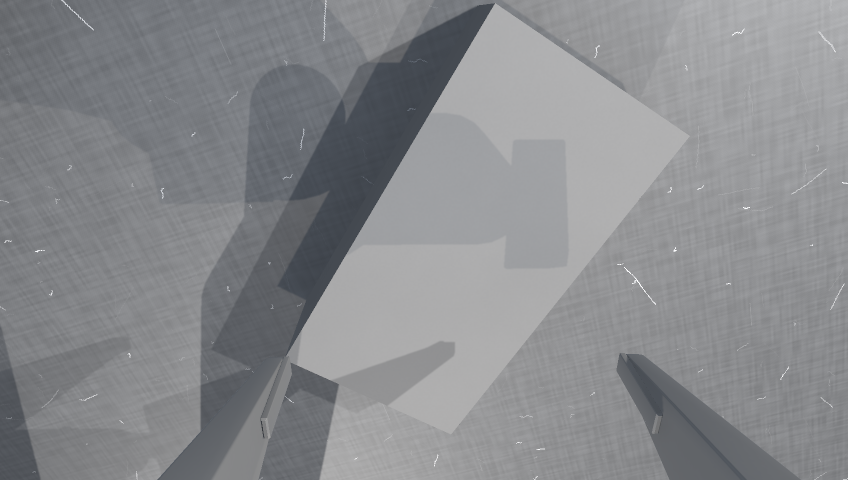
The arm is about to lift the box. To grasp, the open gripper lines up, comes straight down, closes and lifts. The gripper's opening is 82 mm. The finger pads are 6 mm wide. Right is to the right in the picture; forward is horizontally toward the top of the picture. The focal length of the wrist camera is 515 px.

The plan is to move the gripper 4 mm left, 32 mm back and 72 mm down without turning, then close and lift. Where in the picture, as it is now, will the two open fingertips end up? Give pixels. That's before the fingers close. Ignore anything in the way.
(328, 318) and (531, 316)

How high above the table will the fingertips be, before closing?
12 mm

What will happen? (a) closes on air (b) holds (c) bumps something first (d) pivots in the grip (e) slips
c

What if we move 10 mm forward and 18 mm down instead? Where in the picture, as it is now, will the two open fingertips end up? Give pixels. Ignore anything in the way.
(301, 294) and (599, 292)

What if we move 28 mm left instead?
(176, 366) and (505, 362)

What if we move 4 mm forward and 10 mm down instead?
(298, 329) and (605, 326)

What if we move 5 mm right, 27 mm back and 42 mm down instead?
(339, 352) and (575, 349)

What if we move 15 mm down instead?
(302, 331) and (598, 329)
